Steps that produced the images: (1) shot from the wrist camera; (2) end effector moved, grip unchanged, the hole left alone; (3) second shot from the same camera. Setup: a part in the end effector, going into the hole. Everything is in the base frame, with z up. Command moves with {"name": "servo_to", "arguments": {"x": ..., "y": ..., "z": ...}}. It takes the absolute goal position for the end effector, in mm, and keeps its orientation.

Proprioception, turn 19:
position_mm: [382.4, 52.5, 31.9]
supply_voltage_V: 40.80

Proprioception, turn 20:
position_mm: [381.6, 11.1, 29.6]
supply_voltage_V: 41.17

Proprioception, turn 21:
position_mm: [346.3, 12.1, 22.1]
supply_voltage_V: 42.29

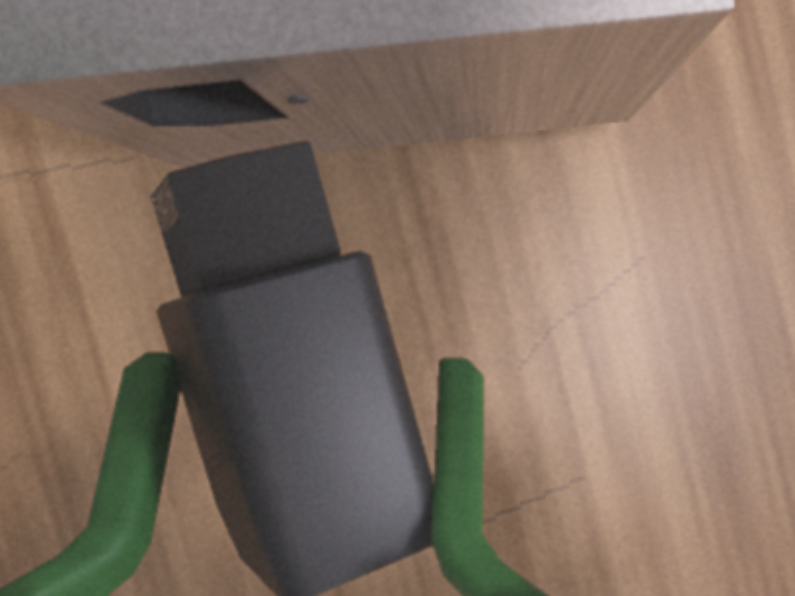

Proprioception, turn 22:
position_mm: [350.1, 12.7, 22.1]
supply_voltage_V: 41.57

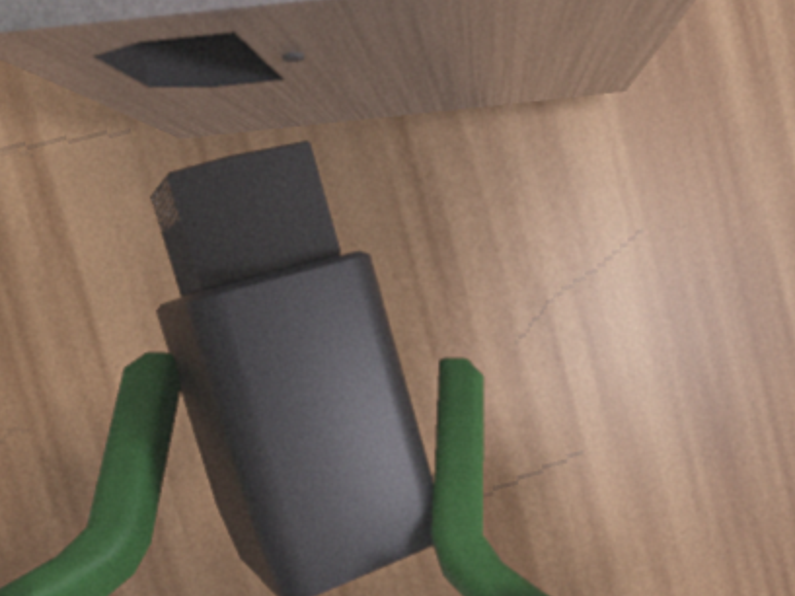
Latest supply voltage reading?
41.57 V

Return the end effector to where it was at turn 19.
{"name": "servo_to", "arguments": {"x": 382.4, "y": 52.5, "z": 31.9}}
